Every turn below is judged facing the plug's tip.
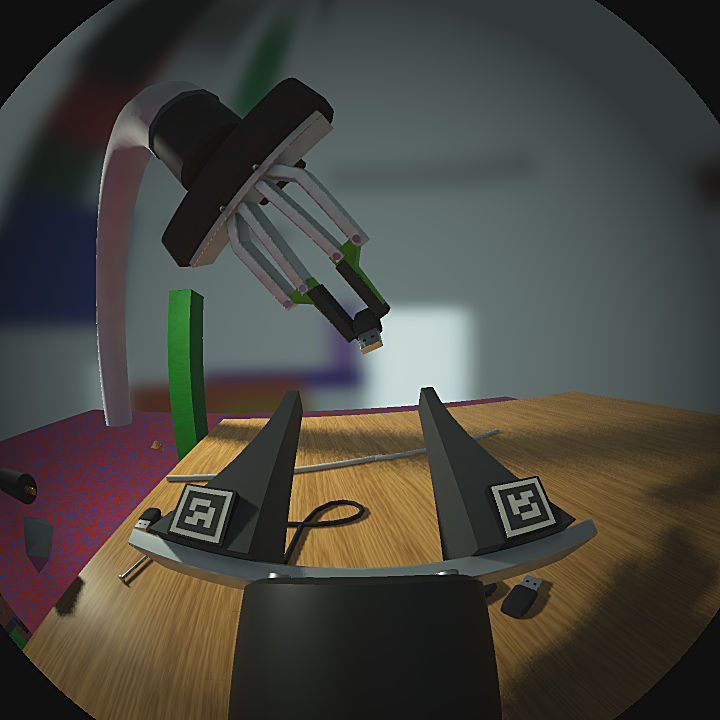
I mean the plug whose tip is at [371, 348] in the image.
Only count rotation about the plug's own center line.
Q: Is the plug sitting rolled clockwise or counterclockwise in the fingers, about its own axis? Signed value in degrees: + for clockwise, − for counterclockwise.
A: 14.2
